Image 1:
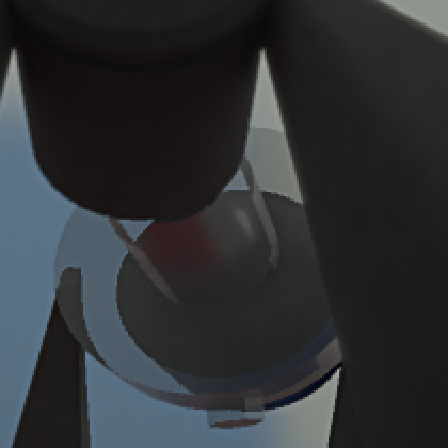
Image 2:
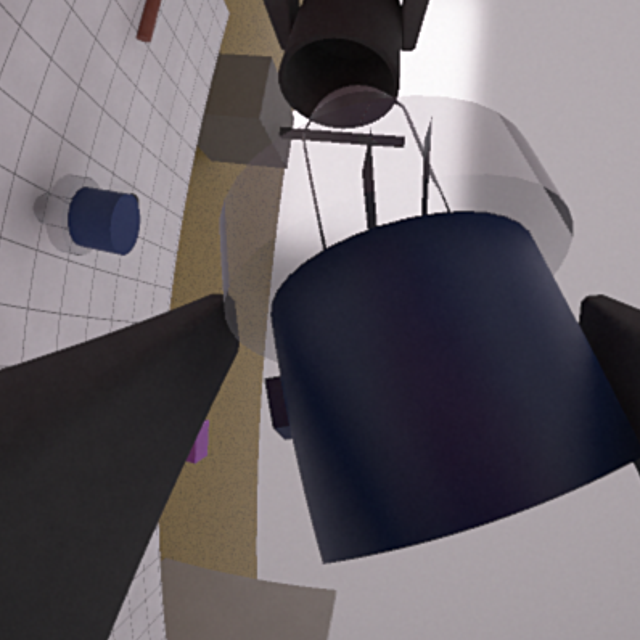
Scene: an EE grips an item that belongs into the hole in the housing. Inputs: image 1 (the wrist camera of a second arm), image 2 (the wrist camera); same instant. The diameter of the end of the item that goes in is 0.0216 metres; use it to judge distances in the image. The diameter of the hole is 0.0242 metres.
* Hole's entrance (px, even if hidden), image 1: (138,134)
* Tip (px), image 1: (169,173)
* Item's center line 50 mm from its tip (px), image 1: (236,294)
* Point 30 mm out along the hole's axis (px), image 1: (139,237)
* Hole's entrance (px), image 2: (338,84)
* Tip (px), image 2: (352,118)
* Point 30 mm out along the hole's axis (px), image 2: (320,192)
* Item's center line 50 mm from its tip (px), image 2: (426,350)
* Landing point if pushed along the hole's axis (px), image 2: (357,86)
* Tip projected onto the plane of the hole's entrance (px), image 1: (171,131)
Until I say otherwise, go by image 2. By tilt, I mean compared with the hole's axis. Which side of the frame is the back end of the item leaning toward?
Right
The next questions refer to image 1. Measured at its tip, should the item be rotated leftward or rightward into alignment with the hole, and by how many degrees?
Rightward, 15.8°
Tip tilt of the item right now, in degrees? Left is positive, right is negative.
+15.8°
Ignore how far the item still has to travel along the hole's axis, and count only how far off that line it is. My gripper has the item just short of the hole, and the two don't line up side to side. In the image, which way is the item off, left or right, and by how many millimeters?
Right, 4 mm
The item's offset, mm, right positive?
4 mm
